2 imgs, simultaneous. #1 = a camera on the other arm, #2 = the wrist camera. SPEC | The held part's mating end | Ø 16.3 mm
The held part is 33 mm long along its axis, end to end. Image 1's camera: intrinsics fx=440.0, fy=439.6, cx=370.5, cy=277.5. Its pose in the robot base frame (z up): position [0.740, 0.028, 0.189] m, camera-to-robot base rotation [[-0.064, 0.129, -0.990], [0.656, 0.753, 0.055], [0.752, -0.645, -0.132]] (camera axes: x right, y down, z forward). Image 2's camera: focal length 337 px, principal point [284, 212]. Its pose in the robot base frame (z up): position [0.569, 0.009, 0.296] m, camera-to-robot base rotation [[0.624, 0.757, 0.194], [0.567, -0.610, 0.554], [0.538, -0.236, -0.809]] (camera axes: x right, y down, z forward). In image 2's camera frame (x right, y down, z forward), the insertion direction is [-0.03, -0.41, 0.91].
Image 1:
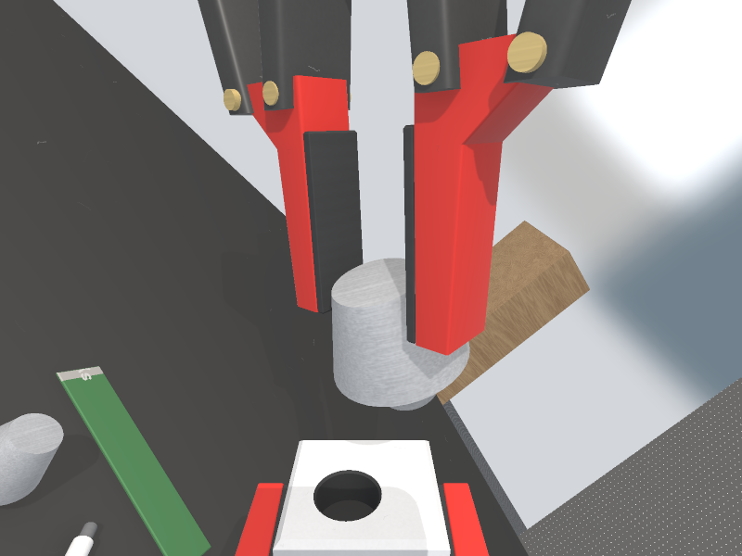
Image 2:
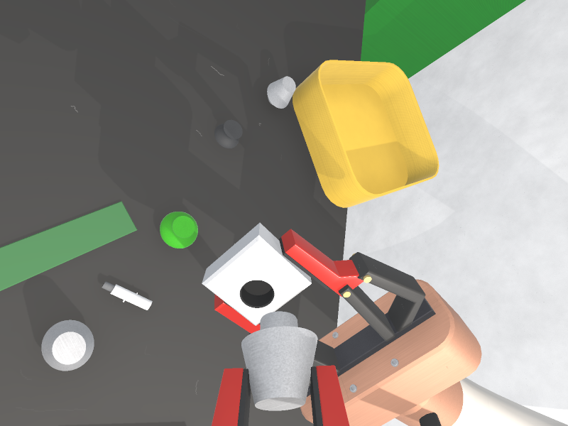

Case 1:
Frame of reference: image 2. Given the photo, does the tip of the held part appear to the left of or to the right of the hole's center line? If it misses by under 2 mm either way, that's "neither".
Right

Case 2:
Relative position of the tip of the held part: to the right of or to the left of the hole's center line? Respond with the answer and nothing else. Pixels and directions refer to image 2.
Right

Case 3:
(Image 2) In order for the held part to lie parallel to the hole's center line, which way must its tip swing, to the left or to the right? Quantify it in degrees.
Right, 1°

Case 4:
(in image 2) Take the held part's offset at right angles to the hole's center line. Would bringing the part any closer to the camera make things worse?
Yes

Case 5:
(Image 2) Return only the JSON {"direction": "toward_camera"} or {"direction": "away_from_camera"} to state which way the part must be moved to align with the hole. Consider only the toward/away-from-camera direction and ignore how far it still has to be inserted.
{"direction": "away_from_camera"}

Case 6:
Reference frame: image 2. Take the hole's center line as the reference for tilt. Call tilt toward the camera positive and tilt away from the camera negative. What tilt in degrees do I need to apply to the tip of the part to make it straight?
-23°

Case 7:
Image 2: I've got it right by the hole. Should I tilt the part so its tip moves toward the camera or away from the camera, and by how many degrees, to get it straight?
Tip away from the camera, 23°
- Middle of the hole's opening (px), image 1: [347, 493]
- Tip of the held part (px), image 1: [409, 385]
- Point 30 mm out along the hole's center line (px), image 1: [346, 397]
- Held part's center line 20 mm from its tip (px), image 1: [390, 327]
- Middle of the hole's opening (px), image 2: [257, 294]
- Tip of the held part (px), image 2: [278, 319]
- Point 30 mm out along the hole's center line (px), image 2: [254, 335]
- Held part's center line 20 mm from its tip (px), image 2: [279, 367]
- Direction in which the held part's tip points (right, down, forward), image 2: [-0.02, -0.73, 0.68]
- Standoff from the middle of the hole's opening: 32.8 mm
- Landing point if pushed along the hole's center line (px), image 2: [277, 276]
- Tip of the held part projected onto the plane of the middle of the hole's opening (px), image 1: [406, 491]

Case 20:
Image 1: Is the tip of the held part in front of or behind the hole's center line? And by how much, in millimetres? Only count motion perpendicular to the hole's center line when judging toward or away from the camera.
Behind, 1.1 mm

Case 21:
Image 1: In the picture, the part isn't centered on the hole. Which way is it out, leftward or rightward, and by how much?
Rightward, 16.1 mm
